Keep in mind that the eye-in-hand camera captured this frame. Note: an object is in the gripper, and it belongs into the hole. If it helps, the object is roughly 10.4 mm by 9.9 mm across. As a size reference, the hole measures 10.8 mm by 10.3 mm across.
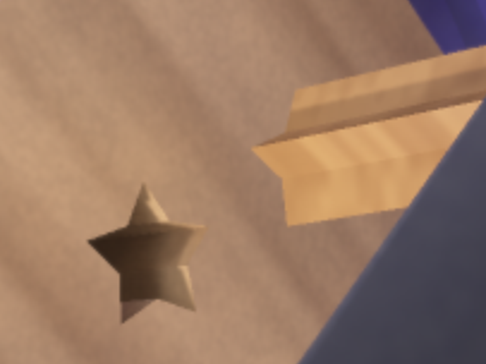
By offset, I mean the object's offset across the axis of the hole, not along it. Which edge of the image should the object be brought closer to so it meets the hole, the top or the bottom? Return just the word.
bottom
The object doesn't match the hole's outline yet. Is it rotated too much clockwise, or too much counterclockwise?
It's rotated too much counterclockwise.
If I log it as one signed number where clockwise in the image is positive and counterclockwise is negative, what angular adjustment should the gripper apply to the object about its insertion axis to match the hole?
3.8°
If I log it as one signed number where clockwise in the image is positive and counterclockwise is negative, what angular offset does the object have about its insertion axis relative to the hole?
-3.8°
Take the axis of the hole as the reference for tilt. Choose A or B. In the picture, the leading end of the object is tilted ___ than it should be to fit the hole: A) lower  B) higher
A
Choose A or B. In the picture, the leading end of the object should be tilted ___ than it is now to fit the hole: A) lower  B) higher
B
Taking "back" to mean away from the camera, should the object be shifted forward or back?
forward
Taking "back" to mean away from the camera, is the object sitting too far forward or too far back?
too far back
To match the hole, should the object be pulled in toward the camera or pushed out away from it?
Pulled in
